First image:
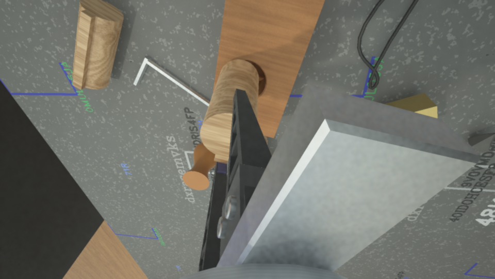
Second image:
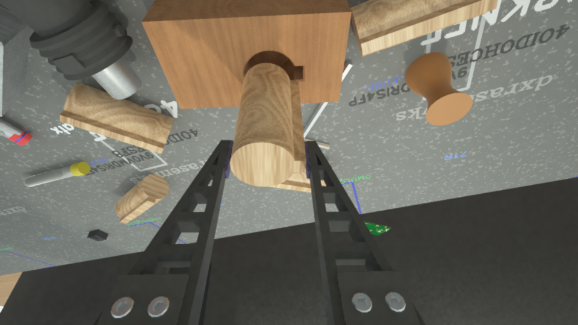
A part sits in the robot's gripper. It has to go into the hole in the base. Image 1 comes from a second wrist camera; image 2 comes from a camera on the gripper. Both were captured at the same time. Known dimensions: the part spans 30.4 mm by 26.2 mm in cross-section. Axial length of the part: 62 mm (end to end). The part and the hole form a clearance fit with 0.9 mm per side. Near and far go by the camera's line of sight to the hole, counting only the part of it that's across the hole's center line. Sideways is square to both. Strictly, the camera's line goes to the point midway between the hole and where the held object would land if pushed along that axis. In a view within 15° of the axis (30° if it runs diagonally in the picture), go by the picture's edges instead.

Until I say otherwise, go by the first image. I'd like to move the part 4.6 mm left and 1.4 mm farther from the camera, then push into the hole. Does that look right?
Not yet. That move goes the wrong way. Tilt the part's tail end 6° left, pivoting on its leading end. Twist it 4° counterclockwise, as seen from its tail end. Move the part 4.6 mm right and 1.4 mm farther from the camera. Then slide it straight in.
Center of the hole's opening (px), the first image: (245, 81)
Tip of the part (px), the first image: (239, 78)
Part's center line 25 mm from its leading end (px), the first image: (235, 97)
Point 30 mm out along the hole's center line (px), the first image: (237, 103)
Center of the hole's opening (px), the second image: (270, 75)
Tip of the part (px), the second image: (267, 85)
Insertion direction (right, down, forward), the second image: [-0.03, -0.79, 0.61]
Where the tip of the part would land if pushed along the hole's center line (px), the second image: (267, 81)
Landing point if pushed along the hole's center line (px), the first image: (240, 77)
